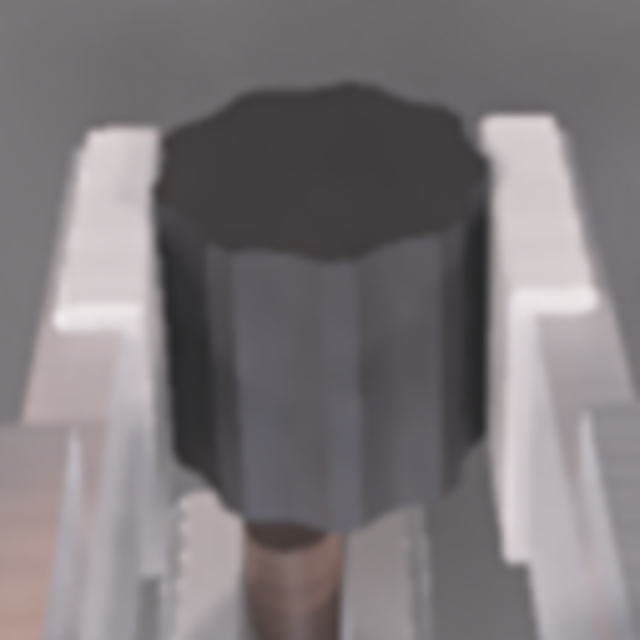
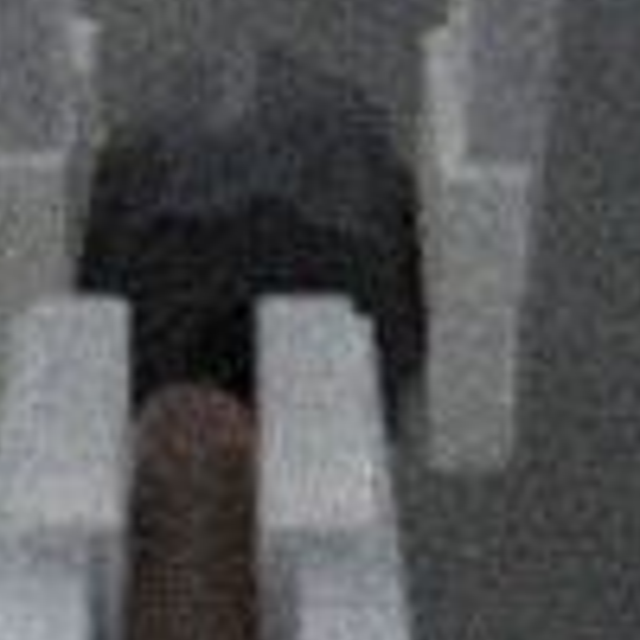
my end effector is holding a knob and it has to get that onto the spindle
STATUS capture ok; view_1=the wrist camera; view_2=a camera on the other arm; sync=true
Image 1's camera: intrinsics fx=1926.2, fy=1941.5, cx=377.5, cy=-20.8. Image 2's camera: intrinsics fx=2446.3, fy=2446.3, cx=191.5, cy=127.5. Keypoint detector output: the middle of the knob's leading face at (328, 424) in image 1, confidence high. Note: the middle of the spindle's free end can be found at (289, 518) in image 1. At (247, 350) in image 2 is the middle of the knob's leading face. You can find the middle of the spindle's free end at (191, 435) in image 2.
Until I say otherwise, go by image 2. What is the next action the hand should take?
Tilt the knob's back end 2 deg to the left, pivoting on its leading end. Move the knob 3.8 mm to the left and 0.5 mm further from the camera. Then push it straight on.
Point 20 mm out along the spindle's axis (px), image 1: (269, 311)
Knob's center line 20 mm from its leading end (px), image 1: (322, 204)
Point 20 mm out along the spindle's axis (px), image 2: (191, 280)
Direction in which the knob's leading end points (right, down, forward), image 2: [-0.04, 0.44, -0.90]
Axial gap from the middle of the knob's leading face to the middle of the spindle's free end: 9.5 mm
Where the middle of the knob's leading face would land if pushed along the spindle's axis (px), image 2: (250, 428)
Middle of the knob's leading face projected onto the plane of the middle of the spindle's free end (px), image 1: (336, 520)
